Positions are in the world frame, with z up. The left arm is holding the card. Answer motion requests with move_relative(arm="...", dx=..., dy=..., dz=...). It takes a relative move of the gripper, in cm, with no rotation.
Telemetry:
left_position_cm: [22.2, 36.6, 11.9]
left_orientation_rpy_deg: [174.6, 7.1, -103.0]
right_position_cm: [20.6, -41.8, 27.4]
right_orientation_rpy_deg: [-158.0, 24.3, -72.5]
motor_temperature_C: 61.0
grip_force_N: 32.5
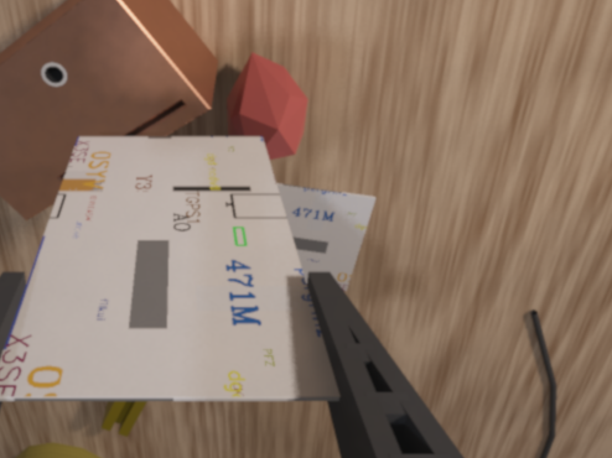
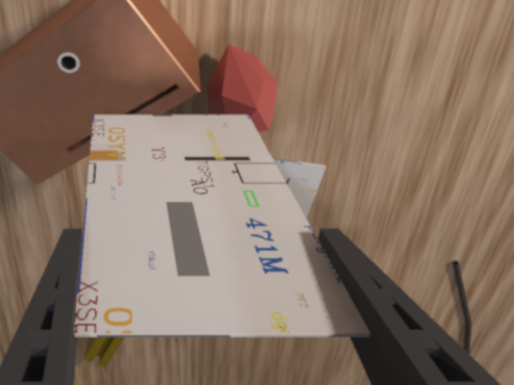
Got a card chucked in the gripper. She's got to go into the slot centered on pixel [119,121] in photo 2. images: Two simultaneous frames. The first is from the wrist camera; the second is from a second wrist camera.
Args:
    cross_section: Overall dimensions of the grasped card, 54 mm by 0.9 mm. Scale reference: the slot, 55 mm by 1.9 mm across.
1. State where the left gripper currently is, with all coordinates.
[22.2, 36.6, 11.9]
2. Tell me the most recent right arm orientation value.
[-158.0, 24.3, -72.5]
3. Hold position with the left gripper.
move_relative(arm="left", dx=0.0, dy=0.0, dz=0.0)
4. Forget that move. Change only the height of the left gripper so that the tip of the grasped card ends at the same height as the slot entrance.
move_relative(arm="left", dx=0.0, dy=0.0, dz=-1.6)
